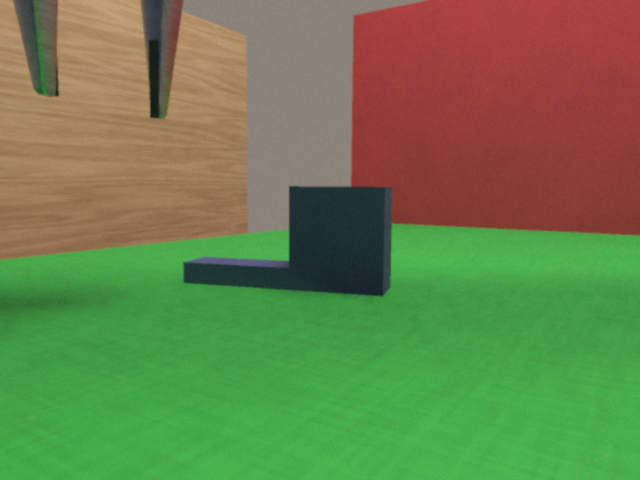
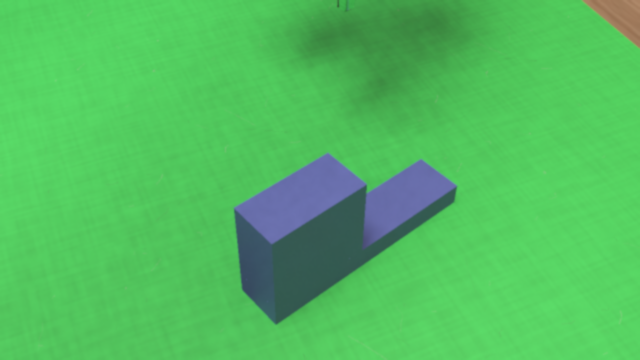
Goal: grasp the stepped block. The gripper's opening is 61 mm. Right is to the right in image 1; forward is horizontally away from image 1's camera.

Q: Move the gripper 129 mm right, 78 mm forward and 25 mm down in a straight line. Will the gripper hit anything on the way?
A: No
